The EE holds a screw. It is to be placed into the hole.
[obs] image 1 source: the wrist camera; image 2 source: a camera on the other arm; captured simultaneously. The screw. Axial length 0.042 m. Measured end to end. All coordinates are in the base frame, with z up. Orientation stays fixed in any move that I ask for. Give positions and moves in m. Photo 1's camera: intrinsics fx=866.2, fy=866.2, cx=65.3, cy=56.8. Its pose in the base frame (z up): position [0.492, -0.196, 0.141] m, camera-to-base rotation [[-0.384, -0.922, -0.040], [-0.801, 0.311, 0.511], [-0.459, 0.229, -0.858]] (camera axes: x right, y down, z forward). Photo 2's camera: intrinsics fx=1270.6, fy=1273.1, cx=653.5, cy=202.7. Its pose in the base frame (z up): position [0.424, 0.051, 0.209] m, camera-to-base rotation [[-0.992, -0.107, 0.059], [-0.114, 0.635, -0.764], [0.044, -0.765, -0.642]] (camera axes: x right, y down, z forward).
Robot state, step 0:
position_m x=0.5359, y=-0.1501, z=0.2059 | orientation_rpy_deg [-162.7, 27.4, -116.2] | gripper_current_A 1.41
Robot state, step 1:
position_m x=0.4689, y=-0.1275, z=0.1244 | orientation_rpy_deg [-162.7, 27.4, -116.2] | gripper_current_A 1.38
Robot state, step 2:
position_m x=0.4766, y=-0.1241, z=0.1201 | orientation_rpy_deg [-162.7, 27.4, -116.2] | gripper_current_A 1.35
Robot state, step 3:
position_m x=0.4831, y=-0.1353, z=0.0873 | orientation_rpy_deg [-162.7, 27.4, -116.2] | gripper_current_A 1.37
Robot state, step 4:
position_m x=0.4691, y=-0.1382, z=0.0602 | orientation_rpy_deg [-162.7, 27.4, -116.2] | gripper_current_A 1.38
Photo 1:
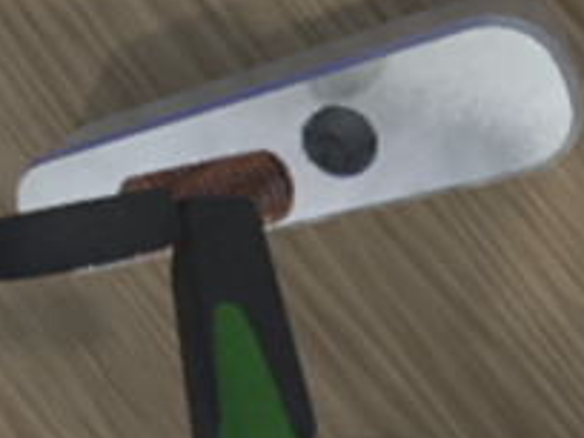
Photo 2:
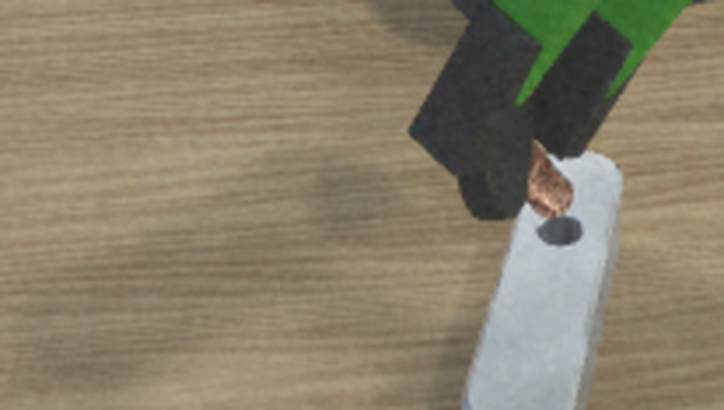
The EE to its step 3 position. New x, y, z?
x=0.4831, y=-0.1353, z=0.0873
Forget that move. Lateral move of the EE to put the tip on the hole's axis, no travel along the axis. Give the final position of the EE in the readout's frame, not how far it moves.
x=0.4686, y=-0.1443, z=0.0602
